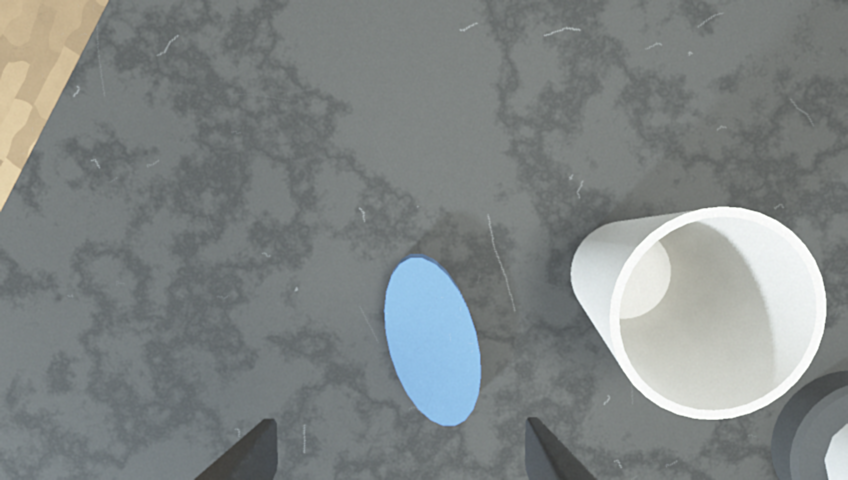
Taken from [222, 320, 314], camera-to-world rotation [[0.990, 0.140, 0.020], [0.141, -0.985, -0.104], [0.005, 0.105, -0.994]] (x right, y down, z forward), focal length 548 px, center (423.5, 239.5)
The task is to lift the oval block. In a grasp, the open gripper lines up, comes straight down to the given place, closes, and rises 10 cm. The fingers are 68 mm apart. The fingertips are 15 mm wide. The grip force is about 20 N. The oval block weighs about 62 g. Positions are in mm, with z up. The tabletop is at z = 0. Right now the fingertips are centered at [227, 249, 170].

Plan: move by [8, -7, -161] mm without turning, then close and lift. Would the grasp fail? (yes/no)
no

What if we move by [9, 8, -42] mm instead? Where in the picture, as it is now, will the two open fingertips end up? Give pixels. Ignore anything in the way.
[337, 367] and [531, 366]

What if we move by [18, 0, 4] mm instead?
[338, 459] and [592, 457]

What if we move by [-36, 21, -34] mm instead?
[201, 320] and [407, 319]

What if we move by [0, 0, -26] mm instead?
[298, 404] and [509, 403]

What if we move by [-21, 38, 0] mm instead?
[215, 297] and [470, 296]

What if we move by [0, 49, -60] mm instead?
[333, 244] and [515, 243]
